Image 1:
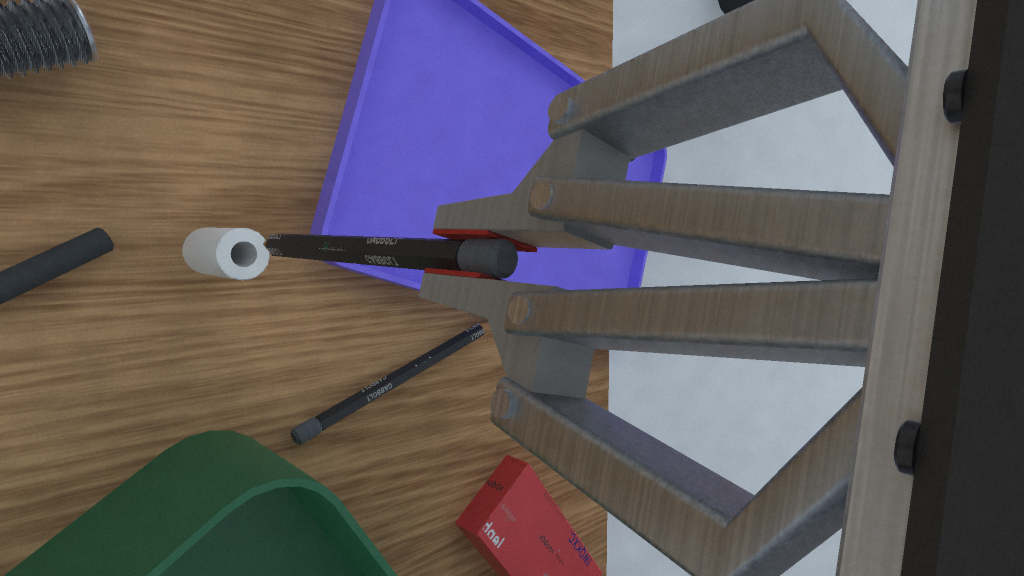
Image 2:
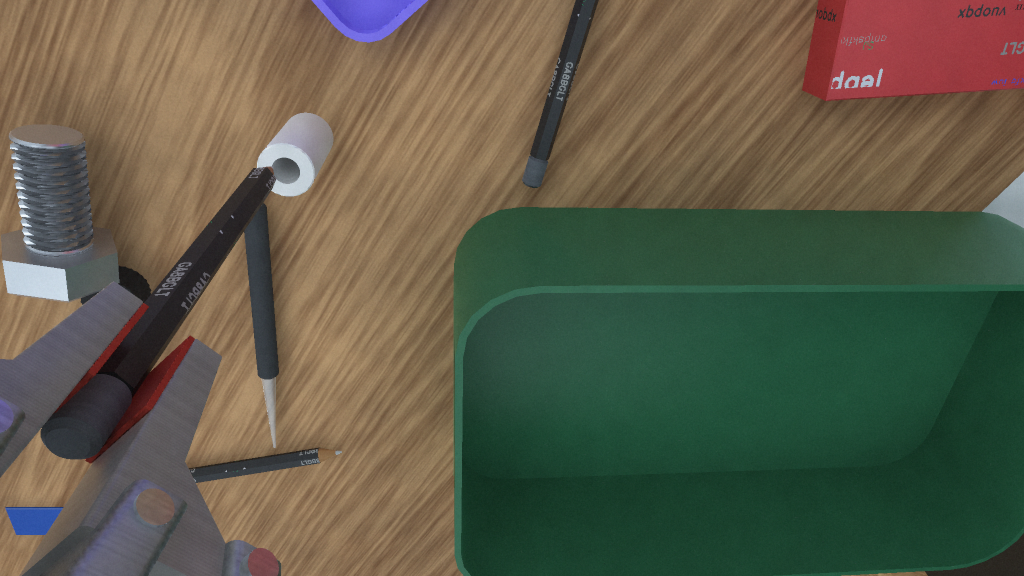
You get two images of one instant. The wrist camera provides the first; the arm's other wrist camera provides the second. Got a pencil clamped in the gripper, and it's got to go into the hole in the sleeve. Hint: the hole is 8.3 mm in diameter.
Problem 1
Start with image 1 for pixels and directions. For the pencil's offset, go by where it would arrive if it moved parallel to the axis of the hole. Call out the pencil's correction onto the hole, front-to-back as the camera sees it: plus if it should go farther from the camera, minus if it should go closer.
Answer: -2.5 mm

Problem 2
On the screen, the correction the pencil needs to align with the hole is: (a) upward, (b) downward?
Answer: (b) downward
